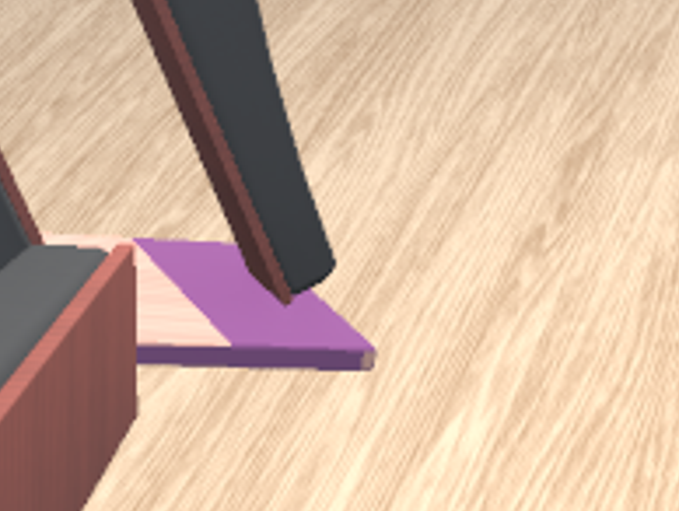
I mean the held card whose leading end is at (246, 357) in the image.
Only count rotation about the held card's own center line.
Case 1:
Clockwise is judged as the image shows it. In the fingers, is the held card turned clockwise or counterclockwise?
clockwise

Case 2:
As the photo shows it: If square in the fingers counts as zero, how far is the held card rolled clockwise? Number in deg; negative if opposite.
31.6

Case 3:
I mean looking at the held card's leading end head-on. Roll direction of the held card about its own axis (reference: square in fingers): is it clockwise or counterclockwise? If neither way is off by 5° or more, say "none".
clockwise

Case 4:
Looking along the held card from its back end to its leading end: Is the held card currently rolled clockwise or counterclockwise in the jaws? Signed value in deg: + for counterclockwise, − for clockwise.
31.6
